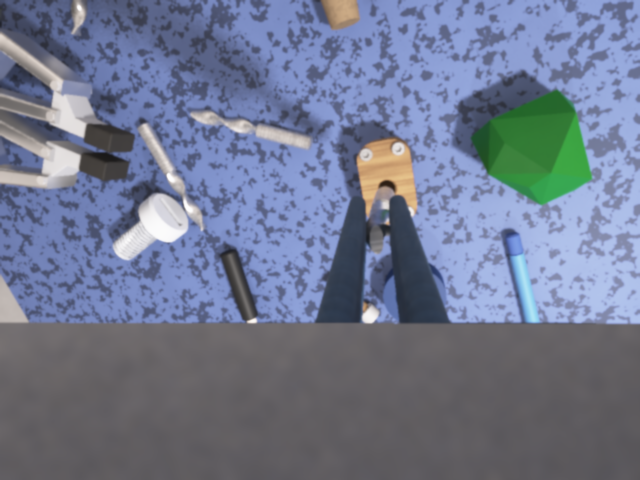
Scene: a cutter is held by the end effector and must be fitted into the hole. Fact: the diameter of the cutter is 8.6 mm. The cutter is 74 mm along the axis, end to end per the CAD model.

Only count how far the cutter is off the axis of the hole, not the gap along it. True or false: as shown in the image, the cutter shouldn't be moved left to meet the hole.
False
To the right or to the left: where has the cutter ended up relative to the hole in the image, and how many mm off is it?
To the right, 1.3 mm
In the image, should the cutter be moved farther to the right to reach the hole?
No
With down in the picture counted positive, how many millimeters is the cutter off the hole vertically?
-4.3 mm
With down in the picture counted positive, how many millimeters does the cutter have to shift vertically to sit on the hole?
4.3 mm
